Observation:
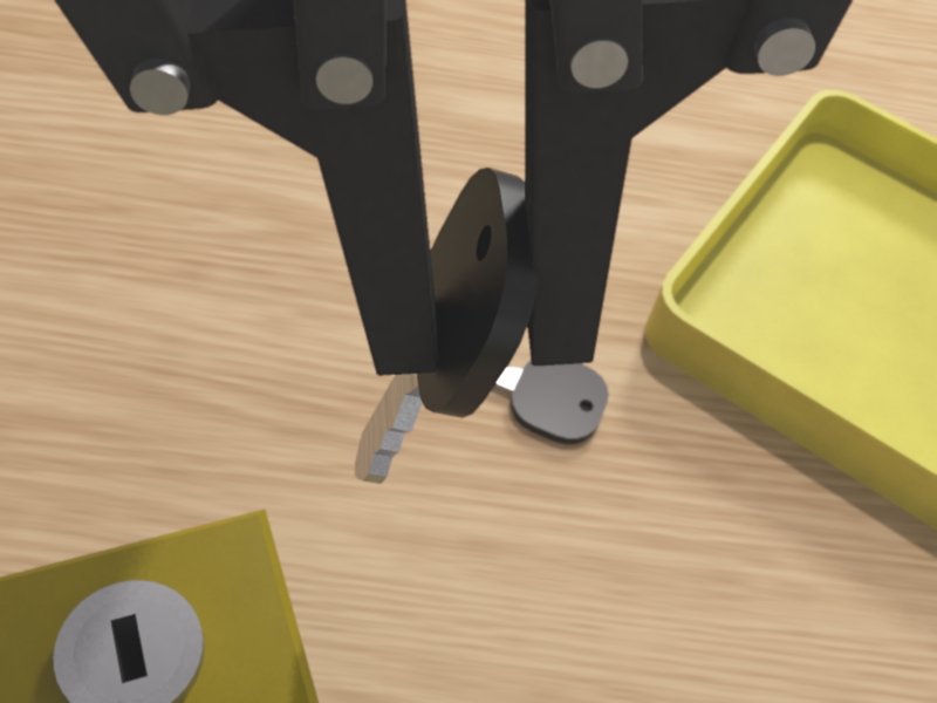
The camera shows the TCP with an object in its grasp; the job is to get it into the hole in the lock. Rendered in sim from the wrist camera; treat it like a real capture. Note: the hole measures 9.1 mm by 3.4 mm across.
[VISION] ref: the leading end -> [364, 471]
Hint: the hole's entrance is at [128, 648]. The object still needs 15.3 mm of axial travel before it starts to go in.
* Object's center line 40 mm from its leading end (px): [481, 274]
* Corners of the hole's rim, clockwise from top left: [110, 620], [135, 613], [147, 676], [121, 683]
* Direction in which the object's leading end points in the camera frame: [-0.39, 0.62, 0.68]
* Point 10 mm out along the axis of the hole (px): [118, 620]
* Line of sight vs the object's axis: 39 deg
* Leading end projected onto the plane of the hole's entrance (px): [359, 521]
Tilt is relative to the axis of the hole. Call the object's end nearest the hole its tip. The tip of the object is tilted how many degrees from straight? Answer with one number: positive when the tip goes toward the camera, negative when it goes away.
+3°
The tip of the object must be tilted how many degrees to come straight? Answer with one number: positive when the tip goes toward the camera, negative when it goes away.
-3°
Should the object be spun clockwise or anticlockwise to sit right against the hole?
anticlockwise
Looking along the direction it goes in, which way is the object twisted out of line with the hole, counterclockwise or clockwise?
It's twisted 17° clockwise out of line.
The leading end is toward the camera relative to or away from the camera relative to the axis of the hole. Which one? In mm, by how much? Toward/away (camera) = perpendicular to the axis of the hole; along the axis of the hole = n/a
Away, 13.5 mm
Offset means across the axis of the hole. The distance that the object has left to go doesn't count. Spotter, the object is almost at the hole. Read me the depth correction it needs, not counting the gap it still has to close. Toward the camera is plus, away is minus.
+13.5 mm
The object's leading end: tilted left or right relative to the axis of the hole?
Left
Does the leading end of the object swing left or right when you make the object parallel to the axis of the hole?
Right
